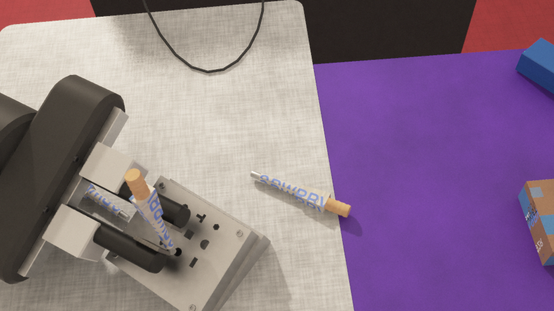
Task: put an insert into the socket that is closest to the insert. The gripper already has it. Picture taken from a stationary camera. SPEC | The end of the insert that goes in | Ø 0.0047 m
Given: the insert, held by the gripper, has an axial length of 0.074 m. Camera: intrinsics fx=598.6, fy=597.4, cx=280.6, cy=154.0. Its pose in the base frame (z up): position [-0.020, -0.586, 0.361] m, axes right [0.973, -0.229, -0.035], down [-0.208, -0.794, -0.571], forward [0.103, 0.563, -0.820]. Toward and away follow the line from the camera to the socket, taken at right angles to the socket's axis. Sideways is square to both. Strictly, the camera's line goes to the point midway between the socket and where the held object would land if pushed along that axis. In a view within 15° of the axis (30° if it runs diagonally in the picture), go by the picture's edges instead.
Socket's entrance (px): (177, 252)
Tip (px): (172, 251)
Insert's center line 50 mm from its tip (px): (146, 202)
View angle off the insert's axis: 37 degrees
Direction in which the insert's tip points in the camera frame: [0.14, 0.65, 0.74]
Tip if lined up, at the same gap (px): (173, 249)
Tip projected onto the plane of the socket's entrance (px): (176, 253)
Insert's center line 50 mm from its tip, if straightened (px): (136, 234)
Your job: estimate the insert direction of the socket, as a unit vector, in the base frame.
[0.23, 0.21, -0.95]
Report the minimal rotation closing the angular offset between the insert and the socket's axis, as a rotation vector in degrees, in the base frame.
[19, -9, 3]
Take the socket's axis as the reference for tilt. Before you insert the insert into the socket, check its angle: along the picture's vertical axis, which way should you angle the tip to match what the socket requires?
Up
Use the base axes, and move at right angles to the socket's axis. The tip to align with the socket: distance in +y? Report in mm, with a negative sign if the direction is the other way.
+0.9
